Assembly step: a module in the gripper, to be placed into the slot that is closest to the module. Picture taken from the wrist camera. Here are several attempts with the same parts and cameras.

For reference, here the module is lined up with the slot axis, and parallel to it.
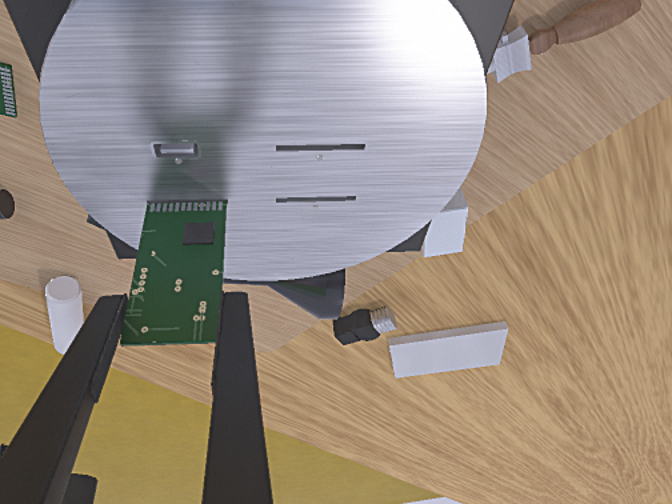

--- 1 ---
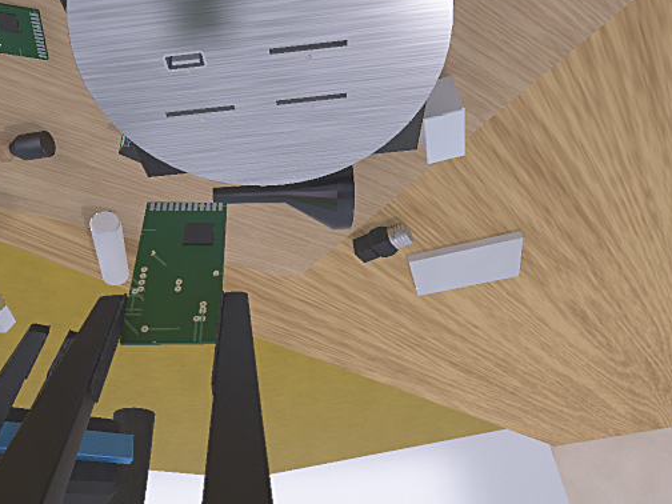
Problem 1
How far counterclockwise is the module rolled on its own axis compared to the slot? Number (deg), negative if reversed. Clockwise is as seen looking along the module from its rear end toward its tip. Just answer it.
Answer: -8
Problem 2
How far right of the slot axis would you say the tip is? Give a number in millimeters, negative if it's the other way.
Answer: -2.1
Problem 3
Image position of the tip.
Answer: x=187, y=203
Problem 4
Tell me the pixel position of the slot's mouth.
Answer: x=200, y=111
